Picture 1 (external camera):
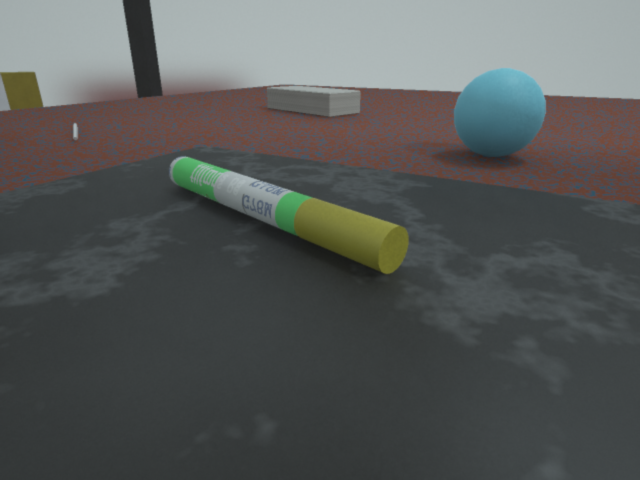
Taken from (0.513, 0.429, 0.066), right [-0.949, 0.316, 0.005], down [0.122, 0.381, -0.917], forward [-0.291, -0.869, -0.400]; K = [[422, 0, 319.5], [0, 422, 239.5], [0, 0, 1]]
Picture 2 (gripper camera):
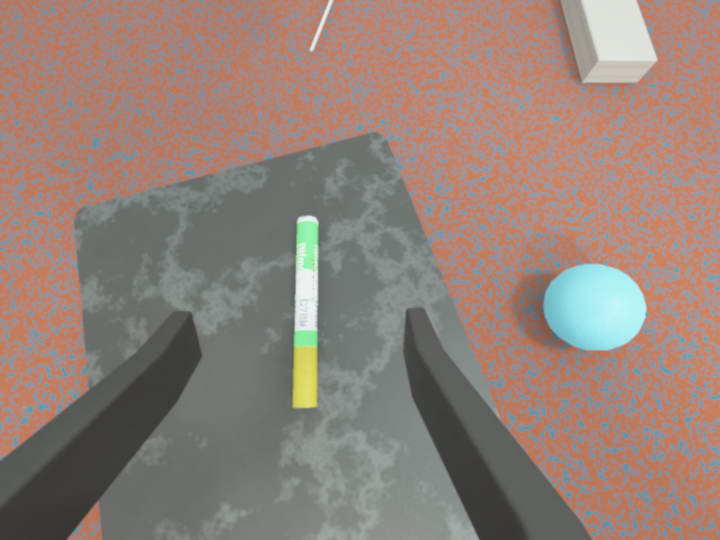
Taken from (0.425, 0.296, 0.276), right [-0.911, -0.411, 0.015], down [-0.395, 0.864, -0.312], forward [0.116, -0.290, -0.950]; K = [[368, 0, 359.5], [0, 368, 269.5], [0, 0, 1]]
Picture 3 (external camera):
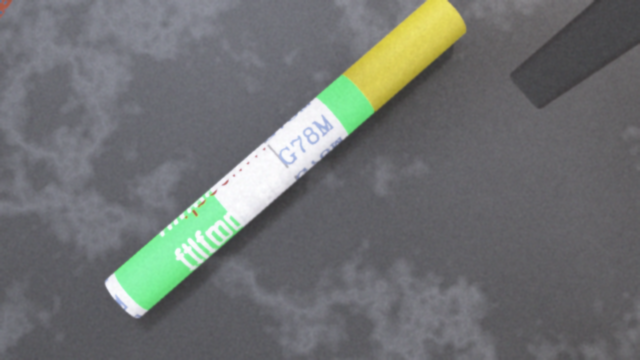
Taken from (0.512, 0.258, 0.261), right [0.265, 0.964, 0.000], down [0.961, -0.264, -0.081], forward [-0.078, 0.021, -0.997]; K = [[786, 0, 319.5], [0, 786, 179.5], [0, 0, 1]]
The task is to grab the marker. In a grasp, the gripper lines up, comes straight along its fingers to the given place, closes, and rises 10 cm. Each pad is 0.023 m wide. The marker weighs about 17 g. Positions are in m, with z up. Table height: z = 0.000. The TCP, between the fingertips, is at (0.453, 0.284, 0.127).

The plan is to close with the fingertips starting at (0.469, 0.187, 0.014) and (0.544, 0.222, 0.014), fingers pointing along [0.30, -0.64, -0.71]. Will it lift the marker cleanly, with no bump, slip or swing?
Yes
